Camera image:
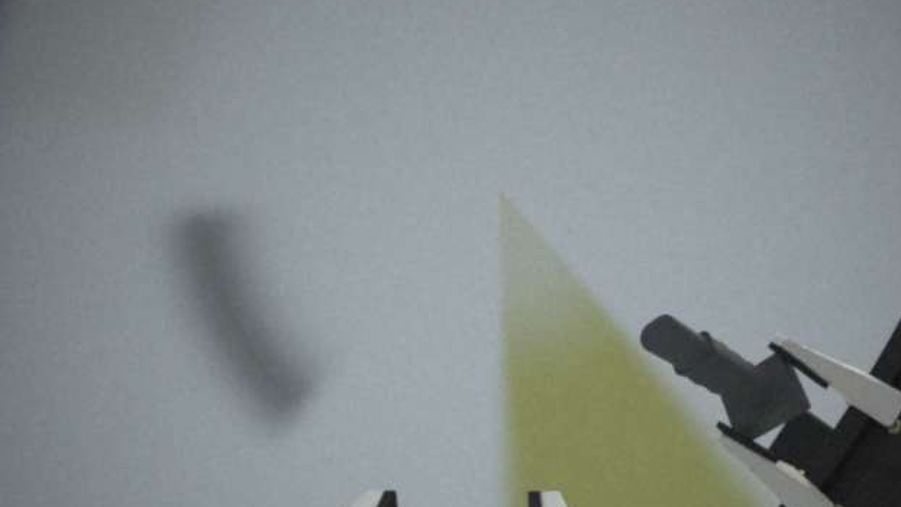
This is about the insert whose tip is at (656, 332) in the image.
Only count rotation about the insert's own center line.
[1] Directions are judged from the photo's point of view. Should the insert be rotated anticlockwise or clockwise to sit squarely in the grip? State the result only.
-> Anticlockwise
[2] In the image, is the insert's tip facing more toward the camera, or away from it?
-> Toward
